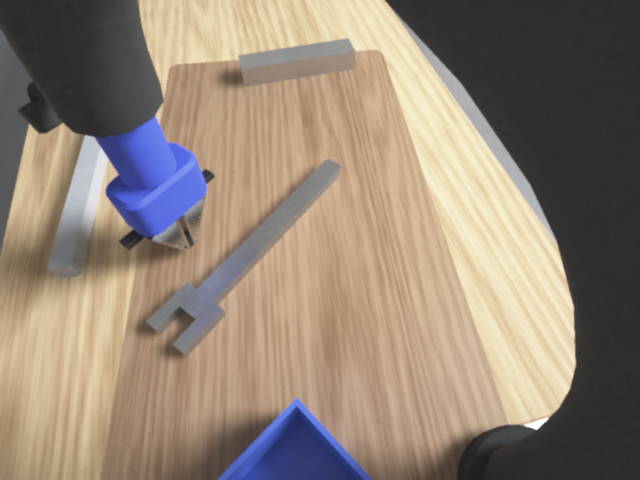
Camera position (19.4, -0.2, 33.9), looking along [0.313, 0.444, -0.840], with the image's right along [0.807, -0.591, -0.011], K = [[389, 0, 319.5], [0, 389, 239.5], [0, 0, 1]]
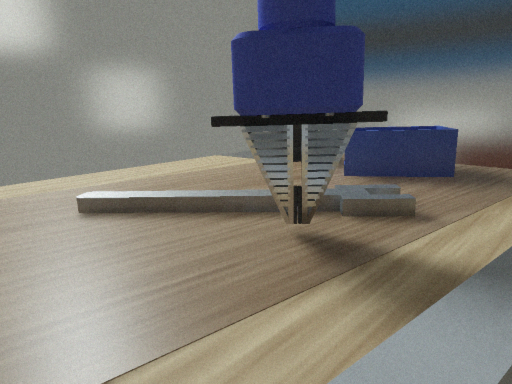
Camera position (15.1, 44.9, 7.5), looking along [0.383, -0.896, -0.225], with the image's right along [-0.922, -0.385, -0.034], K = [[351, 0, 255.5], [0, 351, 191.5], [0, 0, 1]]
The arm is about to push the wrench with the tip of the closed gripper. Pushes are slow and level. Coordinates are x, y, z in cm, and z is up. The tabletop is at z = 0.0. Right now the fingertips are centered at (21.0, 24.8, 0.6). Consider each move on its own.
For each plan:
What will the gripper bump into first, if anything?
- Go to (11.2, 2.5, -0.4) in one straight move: The wrench
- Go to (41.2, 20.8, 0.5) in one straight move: The wrench
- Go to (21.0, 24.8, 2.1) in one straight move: Nothing
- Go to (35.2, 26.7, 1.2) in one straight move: Nothing
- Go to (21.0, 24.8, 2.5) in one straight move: Nothing
